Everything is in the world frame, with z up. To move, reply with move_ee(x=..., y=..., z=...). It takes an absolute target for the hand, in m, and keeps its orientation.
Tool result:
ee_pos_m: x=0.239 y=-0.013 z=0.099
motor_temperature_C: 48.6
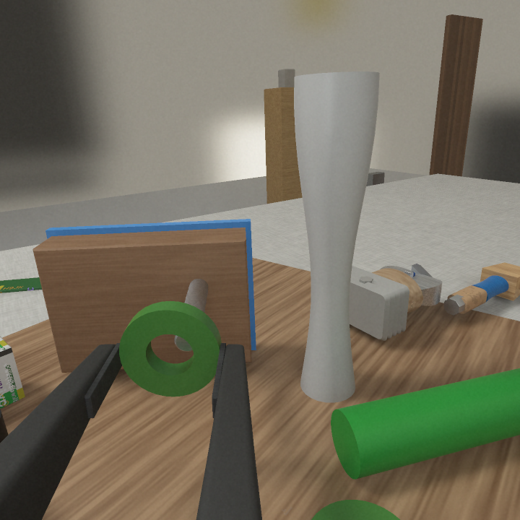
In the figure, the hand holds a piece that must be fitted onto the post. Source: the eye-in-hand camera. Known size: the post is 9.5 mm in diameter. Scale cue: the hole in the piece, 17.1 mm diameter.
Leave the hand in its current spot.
move_ee(x=0.239, y=-0.013, z=0.099)
